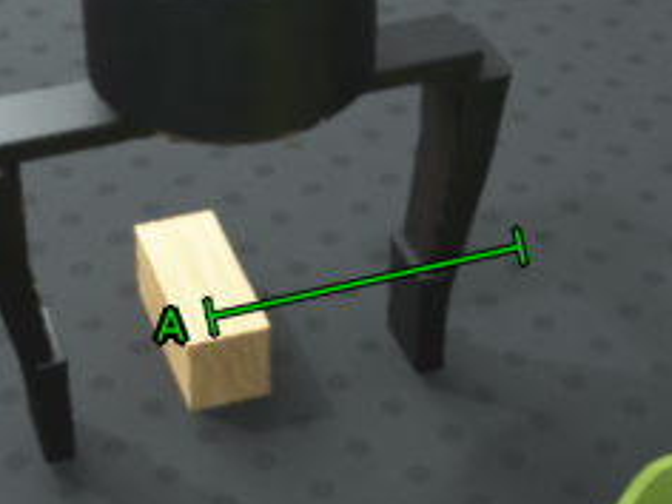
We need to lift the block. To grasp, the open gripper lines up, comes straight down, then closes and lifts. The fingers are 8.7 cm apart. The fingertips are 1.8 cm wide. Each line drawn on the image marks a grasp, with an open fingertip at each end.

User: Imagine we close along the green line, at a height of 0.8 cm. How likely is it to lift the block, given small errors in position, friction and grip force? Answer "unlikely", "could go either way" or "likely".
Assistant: unlikely
